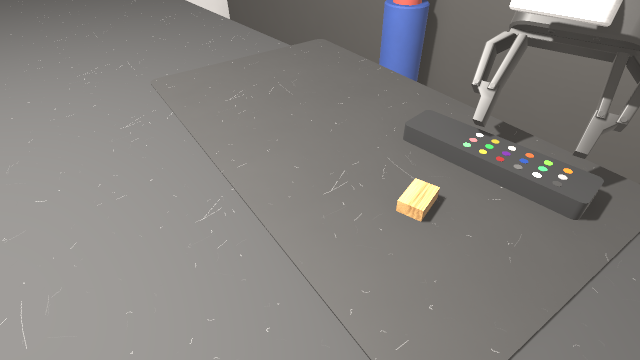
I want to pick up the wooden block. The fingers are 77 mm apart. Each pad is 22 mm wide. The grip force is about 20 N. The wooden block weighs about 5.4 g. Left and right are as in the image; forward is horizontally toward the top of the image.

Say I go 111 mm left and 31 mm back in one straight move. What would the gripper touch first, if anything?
Nothing
